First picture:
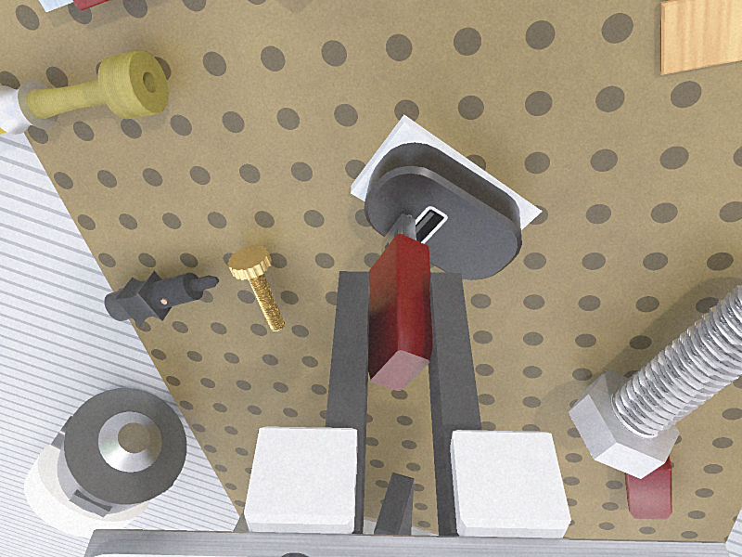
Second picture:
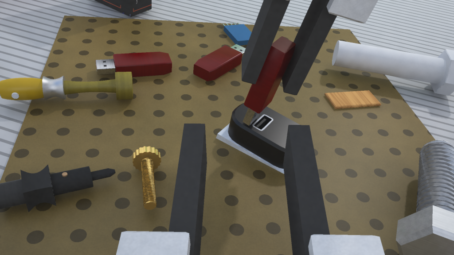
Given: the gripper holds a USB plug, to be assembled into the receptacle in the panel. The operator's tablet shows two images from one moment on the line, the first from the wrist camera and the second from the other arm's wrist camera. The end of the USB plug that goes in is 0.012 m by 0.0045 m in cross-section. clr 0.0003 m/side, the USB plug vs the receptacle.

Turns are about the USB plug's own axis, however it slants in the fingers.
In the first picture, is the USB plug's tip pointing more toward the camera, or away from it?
Away
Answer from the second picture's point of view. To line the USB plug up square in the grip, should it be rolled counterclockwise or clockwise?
Counterclockwise
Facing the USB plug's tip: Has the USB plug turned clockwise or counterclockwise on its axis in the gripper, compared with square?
Counterclockwise
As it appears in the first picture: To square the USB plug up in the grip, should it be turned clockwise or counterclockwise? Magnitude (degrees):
Counterclockwise, 29°
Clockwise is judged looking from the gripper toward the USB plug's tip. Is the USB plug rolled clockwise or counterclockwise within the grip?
Clockwise
